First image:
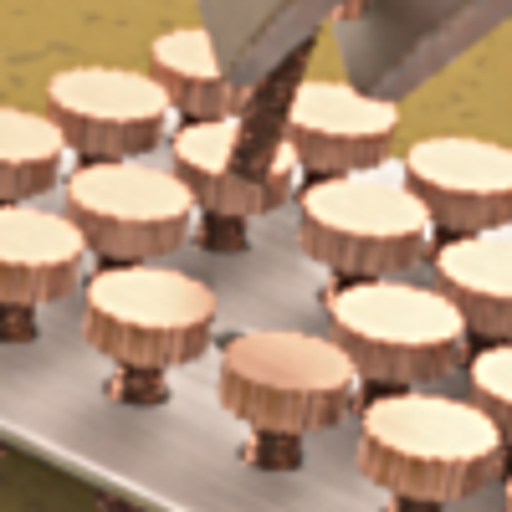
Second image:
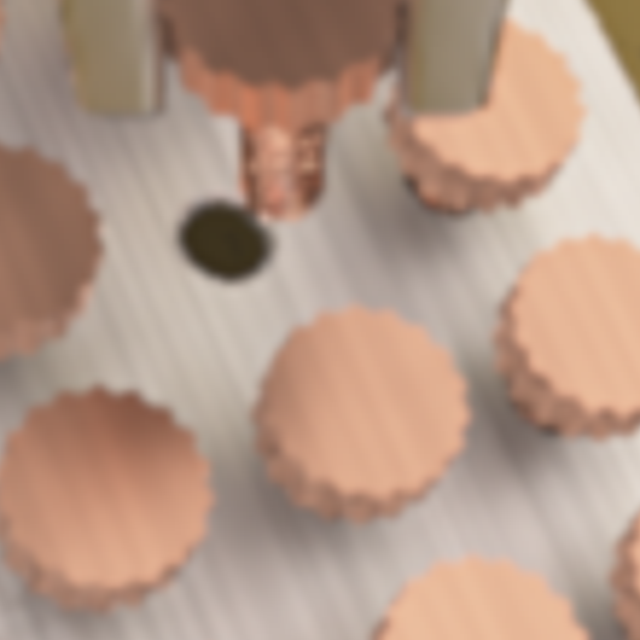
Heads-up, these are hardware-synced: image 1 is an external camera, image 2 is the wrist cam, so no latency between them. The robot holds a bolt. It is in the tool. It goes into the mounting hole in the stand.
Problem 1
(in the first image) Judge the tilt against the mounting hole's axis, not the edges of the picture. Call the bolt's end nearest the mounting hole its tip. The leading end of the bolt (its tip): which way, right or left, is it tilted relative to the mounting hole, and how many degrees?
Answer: Left, 9°

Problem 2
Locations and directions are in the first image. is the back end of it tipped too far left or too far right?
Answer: right

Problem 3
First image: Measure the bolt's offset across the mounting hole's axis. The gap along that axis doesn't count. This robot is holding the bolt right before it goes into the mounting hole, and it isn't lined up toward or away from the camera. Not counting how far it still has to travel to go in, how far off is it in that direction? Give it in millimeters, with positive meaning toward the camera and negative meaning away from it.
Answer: -3.8 mm

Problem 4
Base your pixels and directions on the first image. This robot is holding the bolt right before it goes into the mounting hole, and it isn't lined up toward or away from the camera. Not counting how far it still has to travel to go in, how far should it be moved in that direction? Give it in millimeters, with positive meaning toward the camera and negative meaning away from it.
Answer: +3.8 mm

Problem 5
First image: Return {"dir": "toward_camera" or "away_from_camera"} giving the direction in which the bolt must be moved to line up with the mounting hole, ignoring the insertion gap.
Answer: {"dir": "toward_camera"}

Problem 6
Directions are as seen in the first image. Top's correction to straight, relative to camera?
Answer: 9° toward the camera.

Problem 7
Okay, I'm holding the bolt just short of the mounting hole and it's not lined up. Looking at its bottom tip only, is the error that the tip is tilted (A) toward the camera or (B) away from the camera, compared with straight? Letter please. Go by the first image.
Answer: A

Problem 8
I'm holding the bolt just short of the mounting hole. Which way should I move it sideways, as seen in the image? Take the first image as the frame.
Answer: Right.

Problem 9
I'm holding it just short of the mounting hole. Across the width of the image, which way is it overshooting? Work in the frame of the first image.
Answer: To the left.

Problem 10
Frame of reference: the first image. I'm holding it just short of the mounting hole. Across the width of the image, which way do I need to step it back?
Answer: To the right.
